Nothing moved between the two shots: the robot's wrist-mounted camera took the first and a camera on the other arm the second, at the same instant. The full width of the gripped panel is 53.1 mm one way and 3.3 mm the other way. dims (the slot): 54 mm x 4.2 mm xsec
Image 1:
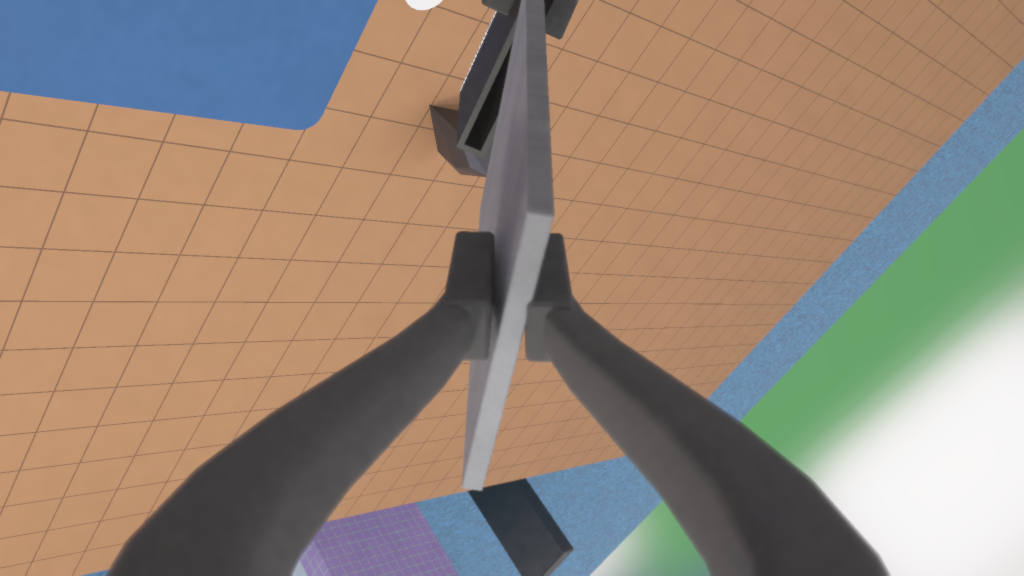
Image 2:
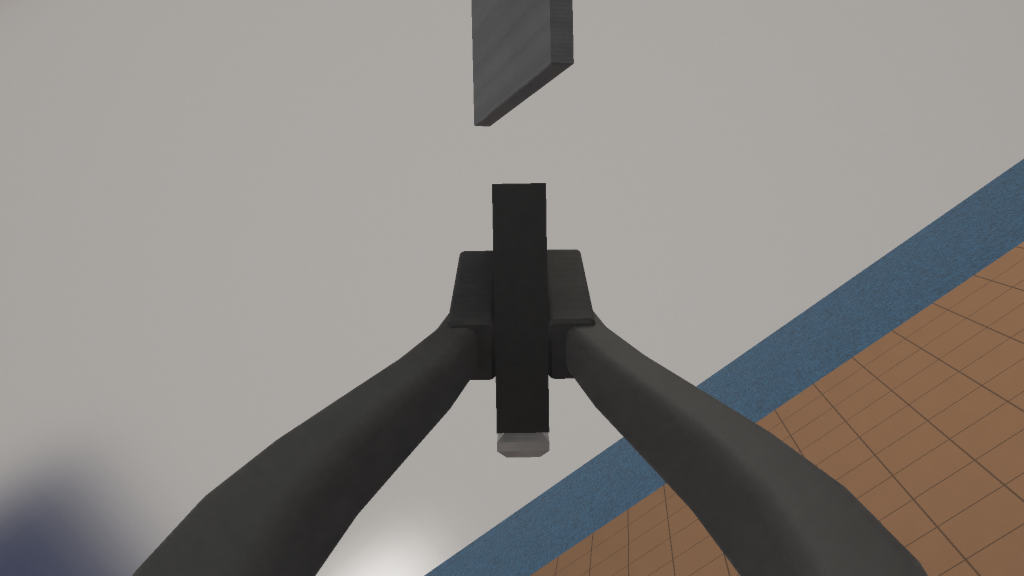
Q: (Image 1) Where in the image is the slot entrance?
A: (522, 42)
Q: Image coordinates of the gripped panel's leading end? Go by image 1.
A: (508, 103)
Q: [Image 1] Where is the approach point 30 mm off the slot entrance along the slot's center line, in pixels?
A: (527, 97)
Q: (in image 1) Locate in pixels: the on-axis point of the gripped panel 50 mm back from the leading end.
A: (505, 247)
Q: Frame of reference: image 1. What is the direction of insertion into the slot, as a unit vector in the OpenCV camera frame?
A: [-0.02, -0.56, 0.83]
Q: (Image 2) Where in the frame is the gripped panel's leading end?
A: (515, 100)
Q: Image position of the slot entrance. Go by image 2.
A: (518, 185)
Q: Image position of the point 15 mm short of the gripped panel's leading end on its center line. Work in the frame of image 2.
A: (513, 9)
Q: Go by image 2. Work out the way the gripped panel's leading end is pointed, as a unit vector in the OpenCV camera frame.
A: [0.02, 1.00, 0.02]
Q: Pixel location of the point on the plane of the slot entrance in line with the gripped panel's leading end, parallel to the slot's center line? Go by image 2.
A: (516, 185)
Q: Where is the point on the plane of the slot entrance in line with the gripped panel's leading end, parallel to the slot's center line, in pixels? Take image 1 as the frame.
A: (507, 77)
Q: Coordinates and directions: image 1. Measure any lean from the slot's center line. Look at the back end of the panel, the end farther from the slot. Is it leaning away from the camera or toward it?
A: Away
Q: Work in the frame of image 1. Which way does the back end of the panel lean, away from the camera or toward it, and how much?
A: Away from the camera, 5 degrees.
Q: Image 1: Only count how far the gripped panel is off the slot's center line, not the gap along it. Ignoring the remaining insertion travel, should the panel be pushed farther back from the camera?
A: No.
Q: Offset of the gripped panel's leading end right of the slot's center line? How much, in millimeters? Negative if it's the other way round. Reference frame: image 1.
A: -3.8
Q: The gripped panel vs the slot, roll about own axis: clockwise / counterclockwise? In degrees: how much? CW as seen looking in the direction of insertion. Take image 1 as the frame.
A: counterclockwise, 14°
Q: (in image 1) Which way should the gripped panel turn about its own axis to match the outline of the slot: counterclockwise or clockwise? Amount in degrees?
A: clockwise, 14°
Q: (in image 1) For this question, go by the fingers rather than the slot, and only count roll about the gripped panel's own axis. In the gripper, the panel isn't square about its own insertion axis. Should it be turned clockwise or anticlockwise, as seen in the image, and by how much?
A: anticlockwise, 10°
